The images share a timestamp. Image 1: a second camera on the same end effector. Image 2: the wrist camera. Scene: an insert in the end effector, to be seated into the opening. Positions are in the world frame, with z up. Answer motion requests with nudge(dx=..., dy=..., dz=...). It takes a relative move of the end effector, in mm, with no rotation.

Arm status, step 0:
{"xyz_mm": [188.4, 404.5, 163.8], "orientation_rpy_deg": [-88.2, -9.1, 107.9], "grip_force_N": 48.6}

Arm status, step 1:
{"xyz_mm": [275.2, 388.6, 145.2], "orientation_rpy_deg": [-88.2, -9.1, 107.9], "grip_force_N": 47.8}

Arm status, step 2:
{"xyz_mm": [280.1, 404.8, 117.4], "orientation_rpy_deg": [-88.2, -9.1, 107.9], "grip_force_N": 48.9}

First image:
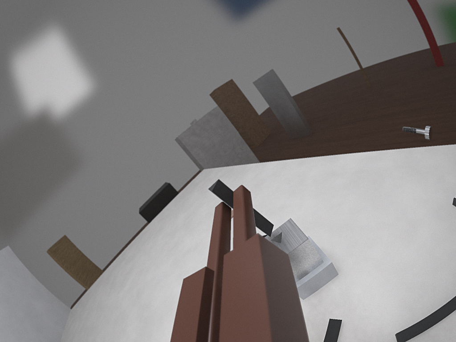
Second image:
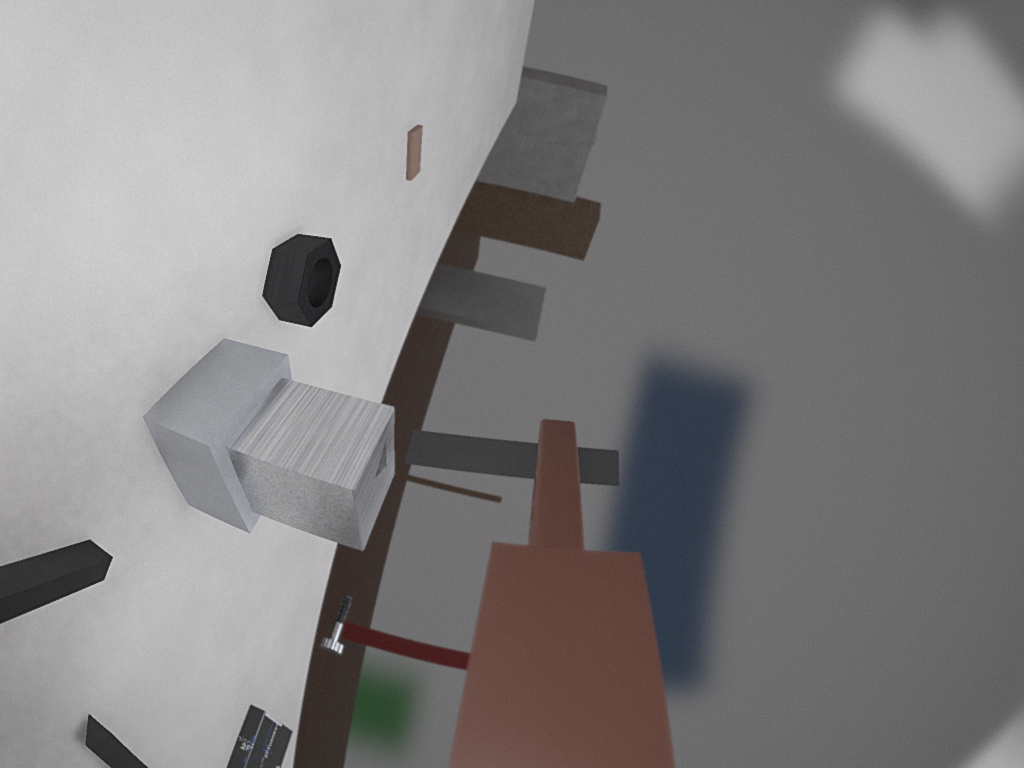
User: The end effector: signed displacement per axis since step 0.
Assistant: [91.7, 0.3, -46.4]
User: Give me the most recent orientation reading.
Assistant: [-88.2, -9.1, 107.9]
